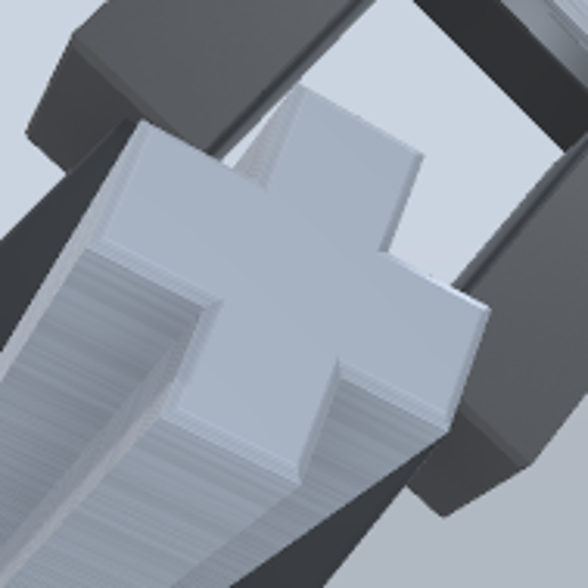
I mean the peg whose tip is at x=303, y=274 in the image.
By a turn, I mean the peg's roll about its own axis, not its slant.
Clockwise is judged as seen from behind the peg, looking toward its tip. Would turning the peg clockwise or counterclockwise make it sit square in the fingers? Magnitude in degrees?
counterclockwise, 18°
